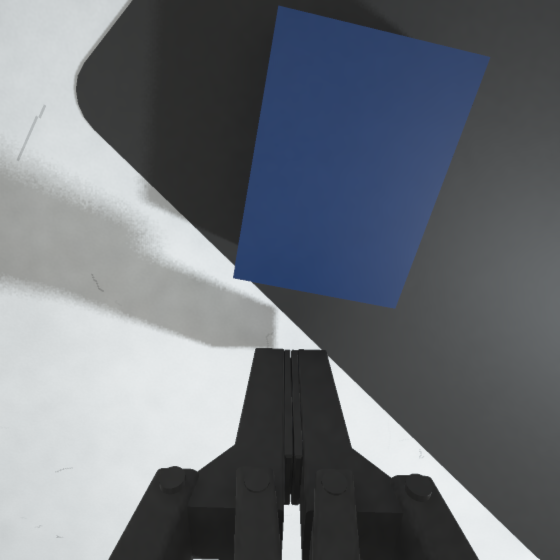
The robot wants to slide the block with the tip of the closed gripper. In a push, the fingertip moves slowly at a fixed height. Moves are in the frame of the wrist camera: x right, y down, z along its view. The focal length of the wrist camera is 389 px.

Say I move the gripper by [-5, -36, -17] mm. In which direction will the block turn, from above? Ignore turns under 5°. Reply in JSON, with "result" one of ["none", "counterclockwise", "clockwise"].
{"result": "clockwise"}

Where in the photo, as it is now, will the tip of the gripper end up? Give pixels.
[271, 242]

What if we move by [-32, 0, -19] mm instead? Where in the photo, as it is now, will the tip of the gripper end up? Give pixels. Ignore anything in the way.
[159, 388]
